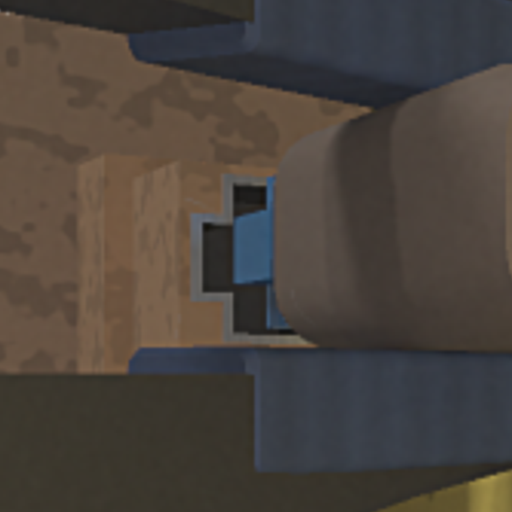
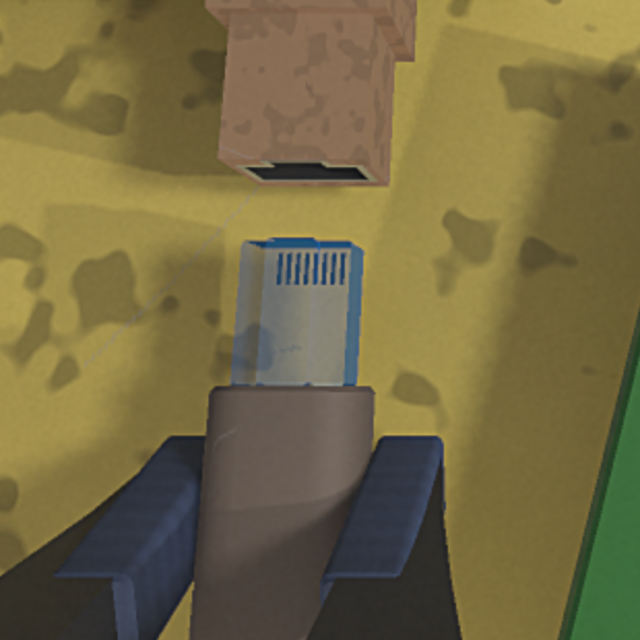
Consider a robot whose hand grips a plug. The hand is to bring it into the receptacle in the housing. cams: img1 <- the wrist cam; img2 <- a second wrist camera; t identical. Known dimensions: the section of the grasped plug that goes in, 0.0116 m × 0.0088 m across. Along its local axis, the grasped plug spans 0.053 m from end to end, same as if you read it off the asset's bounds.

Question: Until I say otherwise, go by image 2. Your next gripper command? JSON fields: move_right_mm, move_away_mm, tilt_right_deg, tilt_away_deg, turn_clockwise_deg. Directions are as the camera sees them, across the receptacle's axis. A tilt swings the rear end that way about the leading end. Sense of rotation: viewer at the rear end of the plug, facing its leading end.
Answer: {"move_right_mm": 0.0, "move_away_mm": 0.0, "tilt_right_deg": 0, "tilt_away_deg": 0, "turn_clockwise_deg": 0}
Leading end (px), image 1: (314, 255)
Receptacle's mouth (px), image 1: (283, 261)
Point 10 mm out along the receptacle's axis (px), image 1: (321, 254)
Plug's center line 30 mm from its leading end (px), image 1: (459, 229)
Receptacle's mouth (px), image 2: (308, 173)
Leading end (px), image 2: (304, 244)
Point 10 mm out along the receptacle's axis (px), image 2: (303, 263)
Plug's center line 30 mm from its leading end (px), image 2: (285, 537)
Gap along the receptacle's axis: 8 mm
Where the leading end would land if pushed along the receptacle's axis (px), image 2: (309, 173)
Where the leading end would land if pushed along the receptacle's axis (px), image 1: (284, 261)
